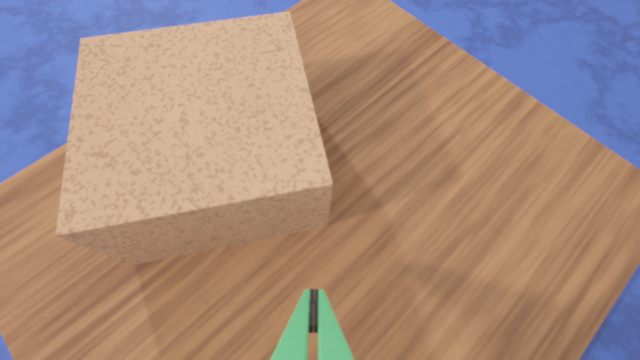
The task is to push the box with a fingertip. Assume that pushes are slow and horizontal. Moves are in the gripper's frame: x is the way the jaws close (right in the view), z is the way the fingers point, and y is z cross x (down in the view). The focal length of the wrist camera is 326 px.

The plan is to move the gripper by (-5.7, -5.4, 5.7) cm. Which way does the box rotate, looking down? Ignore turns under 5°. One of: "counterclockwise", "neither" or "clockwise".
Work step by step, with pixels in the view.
The push goes from (314, 292) to (216, 145).
In the view, it goes mostly up.
The center of mass is at (212, 138). Projected to the push's height, it's at (206, 128).
The push's line passes through the center of mass.
Pushing up, through the center of mass, slides it with almost no turn.
Answer: neither

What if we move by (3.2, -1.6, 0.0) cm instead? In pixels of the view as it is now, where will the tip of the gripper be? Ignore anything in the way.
(384, 265)

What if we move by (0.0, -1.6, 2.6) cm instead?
(315, 234)

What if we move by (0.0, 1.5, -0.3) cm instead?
(313, 321)

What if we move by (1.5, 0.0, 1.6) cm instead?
(344, 271)

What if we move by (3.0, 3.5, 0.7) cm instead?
(370, 336)

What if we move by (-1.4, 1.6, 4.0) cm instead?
(290, 266)
